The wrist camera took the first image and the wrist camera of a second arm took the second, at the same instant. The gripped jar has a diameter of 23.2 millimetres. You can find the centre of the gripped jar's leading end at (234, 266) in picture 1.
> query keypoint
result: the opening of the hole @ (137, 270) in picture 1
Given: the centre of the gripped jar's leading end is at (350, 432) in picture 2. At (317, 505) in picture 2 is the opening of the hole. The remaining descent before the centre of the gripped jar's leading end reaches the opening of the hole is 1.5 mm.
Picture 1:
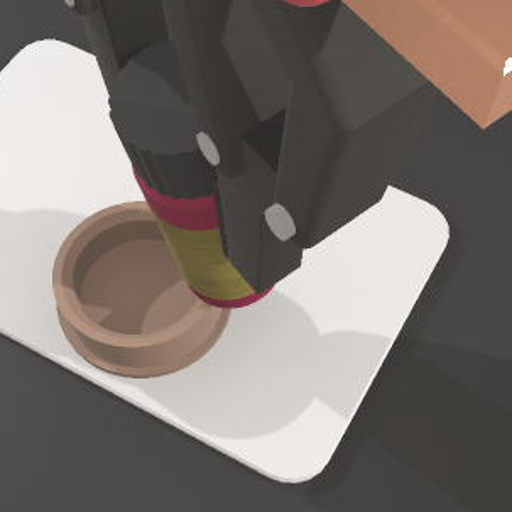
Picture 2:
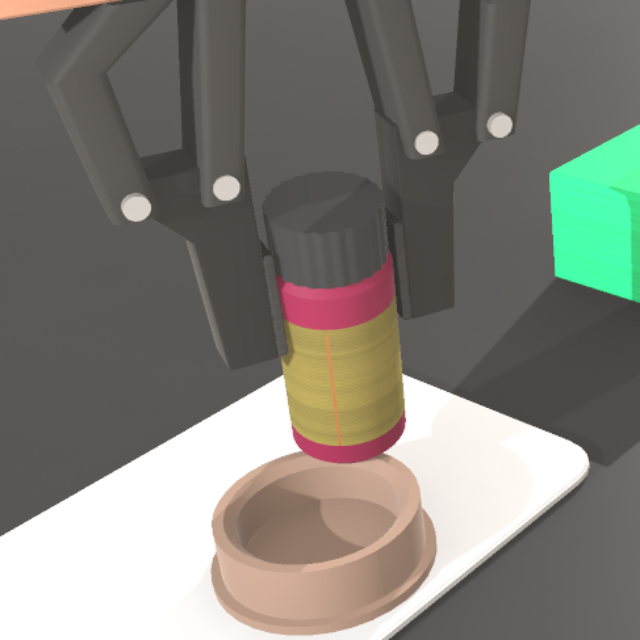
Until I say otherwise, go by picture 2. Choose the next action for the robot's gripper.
Swing the gripped jar's rear end 8.2° away from the camera, pivoting on its leading end. Move the gripped jar 8.7 mm left and 21.2 mm toward the camera. Then slide it straight in.
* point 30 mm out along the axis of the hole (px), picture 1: (111, 187)
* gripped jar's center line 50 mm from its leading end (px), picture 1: (185, 122)
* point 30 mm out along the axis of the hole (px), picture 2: (294, 373)
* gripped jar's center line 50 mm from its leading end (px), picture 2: (326, 230)
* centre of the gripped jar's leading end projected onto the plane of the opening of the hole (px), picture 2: (351, 438)
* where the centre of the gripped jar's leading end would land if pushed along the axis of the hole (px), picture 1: (234, 270)
